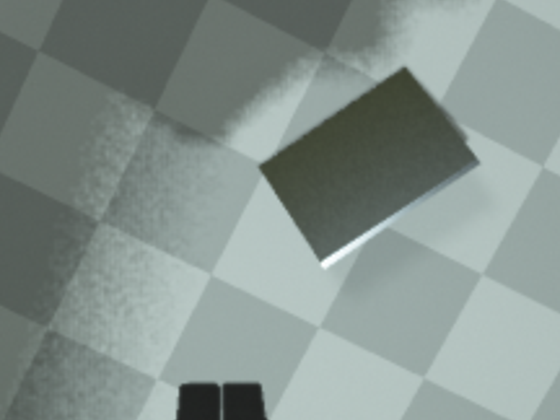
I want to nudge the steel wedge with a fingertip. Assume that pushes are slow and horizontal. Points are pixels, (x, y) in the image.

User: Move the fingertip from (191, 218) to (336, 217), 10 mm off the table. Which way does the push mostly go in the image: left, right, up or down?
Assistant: right

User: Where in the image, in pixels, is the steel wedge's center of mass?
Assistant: (371, 175)

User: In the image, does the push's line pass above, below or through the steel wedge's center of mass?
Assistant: Below it

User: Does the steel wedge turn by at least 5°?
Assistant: Yes.
